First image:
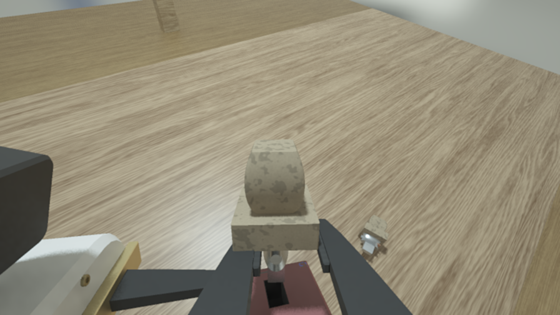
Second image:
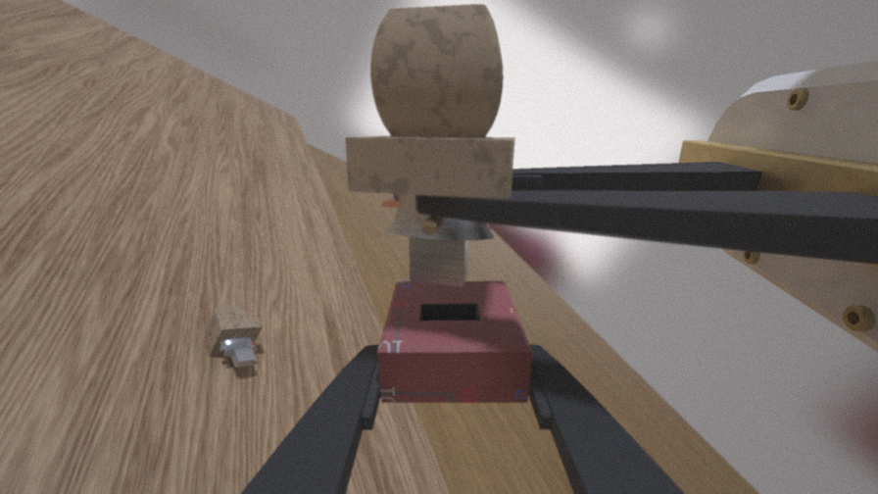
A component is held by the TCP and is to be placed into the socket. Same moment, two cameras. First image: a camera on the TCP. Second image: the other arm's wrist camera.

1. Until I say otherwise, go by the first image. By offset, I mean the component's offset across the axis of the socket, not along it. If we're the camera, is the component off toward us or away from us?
away from us
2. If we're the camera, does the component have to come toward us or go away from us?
toward us
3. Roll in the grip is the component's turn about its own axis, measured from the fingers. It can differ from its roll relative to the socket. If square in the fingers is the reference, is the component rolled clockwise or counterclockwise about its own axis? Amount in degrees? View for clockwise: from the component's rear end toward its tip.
0°
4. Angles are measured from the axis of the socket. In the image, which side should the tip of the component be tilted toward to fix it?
Right
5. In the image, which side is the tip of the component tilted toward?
Left
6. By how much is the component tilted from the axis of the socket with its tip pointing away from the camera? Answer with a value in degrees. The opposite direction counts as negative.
1
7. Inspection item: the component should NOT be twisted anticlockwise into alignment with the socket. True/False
False
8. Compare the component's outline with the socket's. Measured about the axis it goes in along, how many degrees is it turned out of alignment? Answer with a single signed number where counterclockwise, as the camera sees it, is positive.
-11 degrees
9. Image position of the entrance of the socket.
[275, 291]
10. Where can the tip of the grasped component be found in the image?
[276, 270]
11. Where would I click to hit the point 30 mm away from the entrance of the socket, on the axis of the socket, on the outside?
[272, 236]
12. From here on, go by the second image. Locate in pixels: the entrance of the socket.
[449, 311]
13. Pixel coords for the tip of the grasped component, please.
[439, 279]
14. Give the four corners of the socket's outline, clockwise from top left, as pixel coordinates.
[422, 304], [475, 304], [478, 319], [420, 320]
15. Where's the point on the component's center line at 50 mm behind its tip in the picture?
[441, 71]
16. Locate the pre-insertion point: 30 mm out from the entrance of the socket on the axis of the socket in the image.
[449, 203]
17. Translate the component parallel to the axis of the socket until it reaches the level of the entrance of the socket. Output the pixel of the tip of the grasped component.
[439, 309]
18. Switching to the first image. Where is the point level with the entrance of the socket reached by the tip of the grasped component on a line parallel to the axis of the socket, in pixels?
[276, 286]
